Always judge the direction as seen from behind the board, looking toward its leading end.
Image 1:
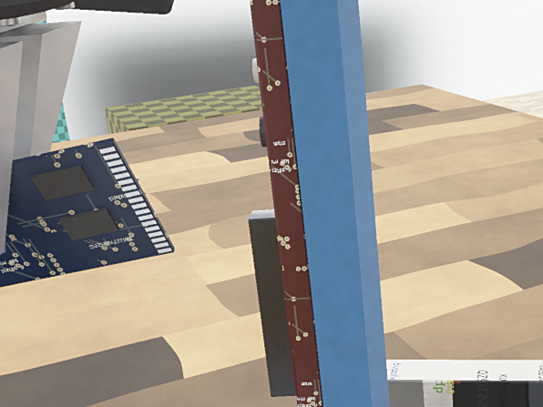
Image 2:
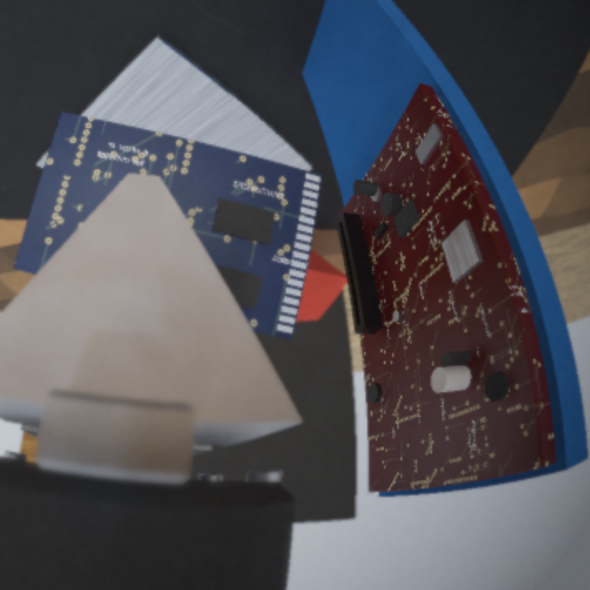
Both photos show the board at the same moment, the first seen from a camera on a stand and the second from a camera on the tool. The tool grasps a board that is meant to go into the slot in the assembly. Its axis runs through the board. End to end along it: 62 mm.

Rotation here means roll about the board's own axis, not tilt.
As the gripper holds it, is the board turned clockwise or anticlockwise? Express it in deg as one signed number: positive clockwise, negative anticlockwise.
+24

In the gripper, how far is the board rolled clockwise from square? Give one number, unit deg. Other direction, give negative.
+24
